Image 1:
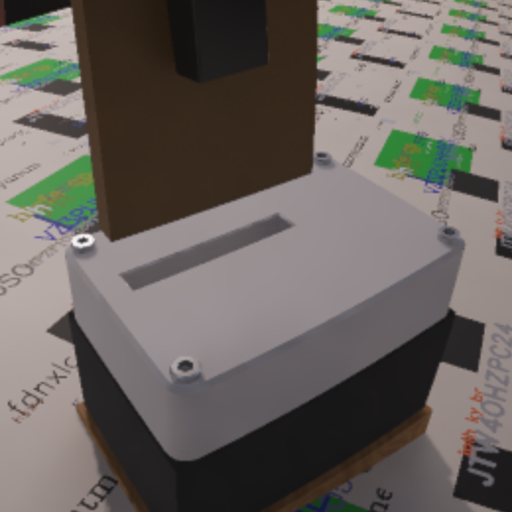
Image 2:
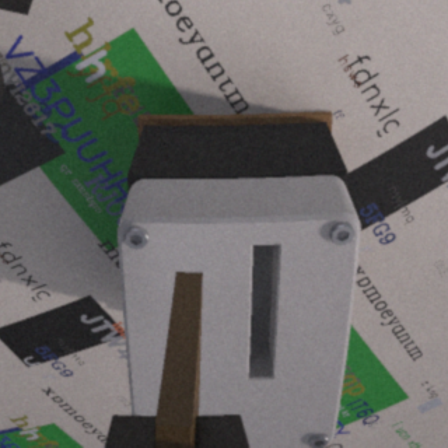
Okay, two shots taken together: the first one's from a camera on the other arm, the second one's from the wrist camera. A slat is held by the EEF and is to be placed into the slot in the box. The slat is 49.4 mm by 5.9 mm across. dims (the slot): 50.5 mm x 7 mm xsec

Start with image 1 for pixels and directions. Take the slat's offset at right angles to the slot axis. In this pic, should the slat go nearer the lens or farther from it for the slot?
Farther
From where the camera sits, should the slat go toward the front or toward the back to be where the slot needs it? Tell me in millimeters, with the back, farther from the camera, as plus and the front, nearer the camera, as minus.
+22.9 mm
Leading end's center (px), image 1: (212, 200)
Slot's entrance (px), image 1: (212, 249)
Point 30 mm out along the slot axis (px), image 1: (210, 147)
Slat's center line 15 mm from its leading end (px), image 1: (211, 135)
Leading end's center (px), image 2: (188, 352)
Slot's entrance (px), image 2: (263, 317)
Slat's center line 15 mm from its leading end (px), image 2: (184, 393)
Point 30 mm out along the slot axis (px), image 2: (268, 387)
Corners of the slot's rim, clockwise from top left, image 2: (252, 246), (279, 245), (272, 378), (248, 378)
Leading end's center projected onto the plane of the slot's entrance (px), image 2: (194, 285)
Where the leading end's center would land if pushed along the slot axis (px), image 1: (213, 306)
